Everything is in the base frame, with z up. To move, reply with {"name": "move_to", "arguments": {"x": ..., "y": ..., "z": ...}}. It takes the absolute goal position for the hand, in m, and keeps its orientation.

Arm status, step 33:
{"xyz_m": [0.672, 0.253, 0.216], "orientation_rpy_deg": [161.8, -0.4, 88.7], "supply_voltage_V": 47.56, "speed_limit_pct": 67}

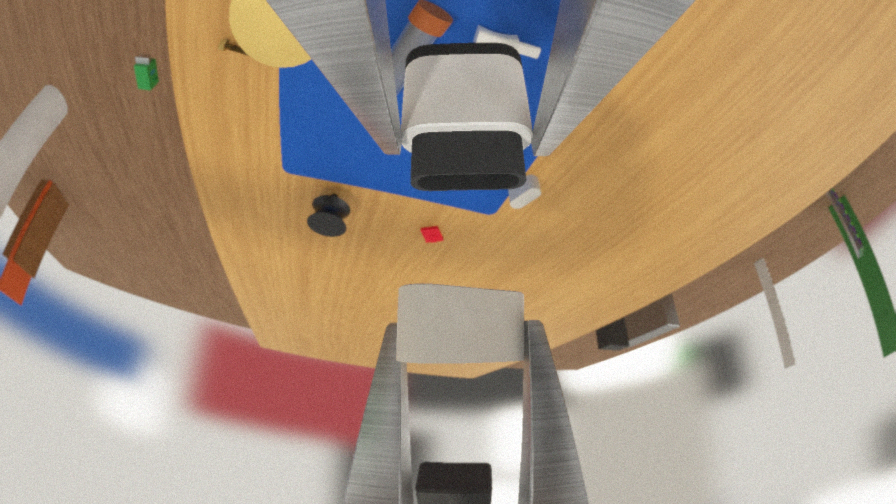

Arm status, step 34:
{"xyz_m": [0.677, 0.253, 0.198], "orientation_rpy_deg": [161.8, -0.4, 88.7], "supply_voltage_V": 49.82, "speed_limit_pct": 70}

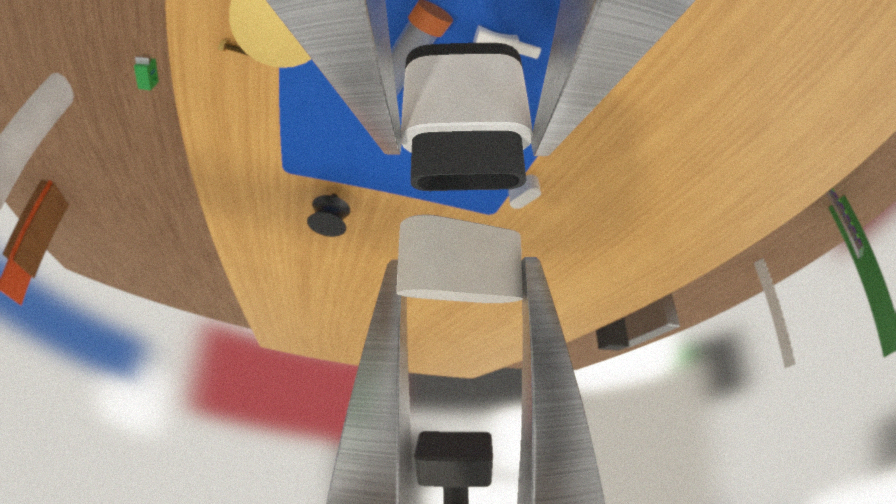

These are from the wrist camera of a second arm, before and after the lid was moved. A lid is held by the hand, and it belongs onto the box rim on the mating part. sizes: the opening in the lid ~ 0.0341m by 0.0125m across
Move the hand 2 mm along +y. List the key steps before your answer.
Now at [0.677, 0.253, 0.198]
Move by [0.000, 0.002, 0.000]
x: 0.677 + 0.000 = 0.677
y: 0.253 + 0.002 = 0.255
z: 0.198 + 0.000 = 0.198
So: {"name": "move_to", "arguments": {"x": 0.677, "y": 0.255, "z": 0.198}}
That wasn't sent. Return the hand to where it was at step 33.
{"name": "move_to", "arguments": {"x": 0.672, "y": 0.253, "z": 0.216}}
